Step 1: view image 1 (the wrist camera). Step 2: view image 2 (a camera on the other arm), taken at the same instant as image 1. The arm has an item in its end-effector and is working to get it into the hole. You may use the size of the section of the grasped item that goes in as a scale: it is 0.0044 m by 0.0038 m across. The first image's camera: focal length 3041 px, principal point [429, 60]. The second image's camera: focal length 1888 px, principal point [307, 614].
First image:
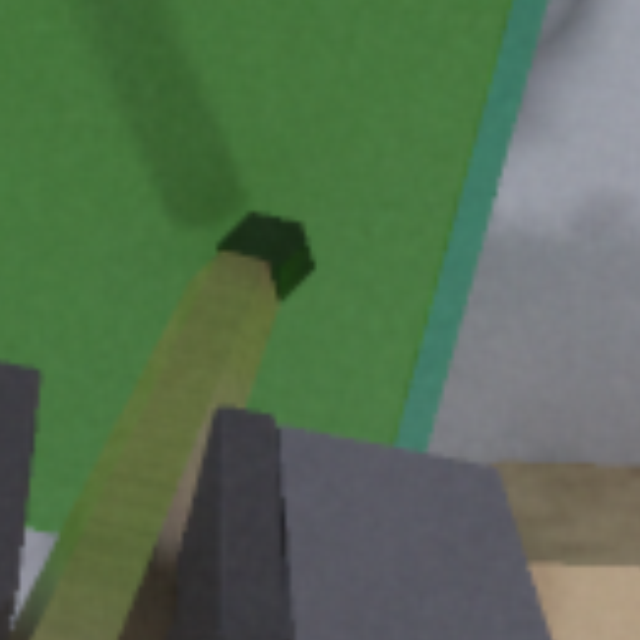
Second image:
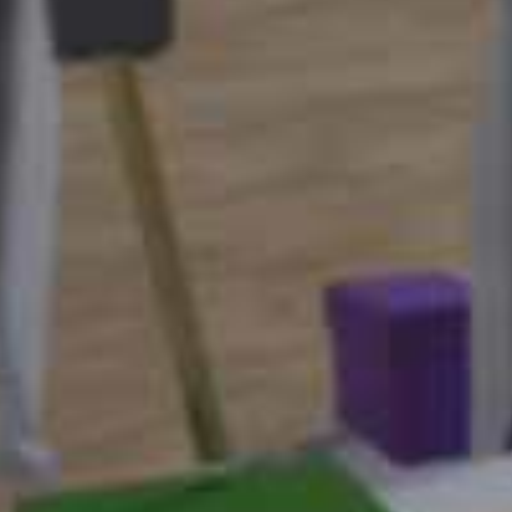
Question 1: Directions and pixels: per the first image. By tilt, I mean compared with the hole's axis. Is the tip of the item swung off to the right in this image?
Yes.

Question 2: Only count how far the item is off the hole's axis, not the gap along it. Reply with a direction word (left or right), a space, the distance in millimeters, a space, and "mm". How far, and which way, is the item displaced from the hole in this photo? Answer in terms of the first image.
left 1 mm

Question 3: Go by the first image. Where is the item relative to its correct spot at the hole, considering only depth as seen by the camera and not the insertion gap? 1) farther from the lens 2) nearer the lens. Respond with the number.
1

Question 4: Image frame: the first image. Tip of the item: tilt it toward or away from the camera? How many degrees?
Toward, 10°

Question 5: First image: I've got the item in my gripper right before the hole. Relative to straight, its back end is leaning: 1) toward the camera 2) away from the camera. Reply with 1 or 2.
1

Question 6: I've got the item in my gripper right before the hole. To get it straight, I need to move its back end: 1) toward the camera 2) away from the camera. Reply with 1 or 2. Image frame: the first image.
2
